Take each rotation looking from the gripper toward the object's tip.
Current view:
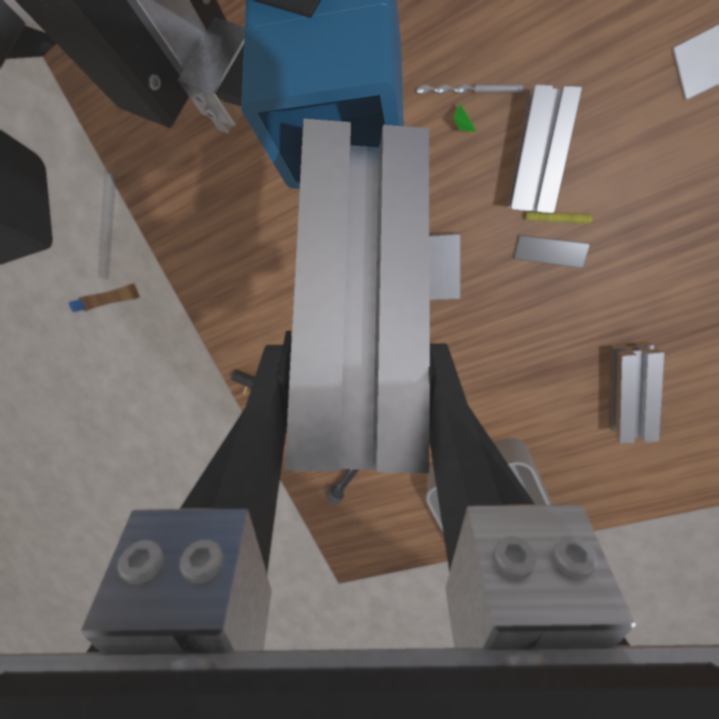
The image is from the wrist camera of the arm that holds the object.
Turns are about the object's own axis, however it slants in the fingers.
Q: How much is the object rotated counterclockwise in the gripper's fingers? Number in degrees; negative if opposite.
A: -4

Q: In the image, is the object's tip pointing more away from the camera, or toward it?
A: Away
